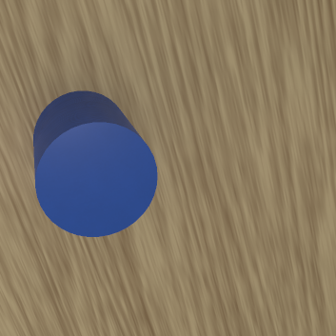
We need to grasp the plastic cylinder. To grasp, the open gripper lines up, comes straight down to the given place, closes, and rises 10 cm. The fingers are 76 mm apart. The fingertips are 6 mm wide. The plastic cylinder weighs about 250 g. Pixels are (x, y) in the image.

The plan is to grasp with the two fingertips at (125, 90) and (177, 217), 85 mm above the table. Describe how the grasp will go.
It slips out as the fingers close.
